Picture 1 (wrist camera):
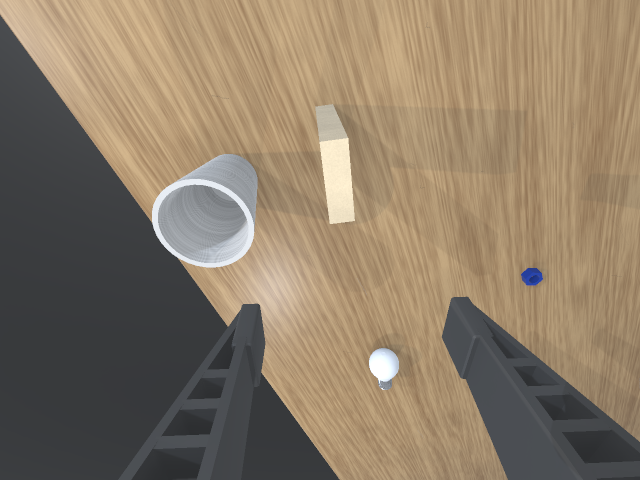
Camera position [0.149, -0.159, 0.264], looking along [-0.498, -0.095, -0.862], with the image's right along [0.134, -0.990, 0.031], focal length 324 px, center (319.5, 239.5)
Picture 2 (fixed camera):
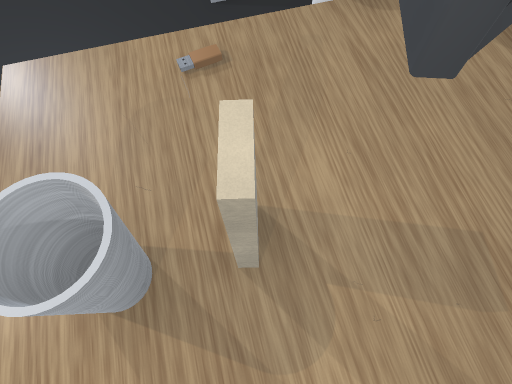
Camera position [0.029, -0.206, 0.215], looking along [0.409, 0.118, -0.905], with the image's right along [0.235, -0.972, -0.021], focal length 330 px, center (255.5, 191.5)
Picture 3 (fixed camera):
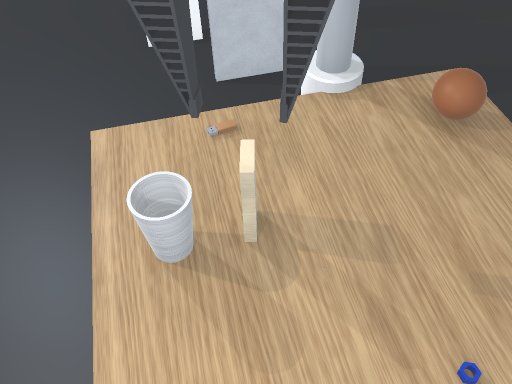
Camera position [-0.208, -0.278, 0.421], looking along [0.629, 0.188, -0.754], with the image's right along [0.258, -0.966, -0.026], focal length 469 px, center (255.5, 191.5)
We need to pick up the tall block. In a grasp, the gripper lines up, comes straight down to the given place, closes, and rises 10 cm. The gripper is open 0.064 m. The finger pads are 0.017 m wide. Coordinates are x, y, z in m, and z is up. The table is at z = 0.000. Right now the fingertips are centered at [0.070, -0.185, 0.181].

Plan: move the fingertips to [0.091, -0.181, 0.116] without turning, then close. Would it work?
No.
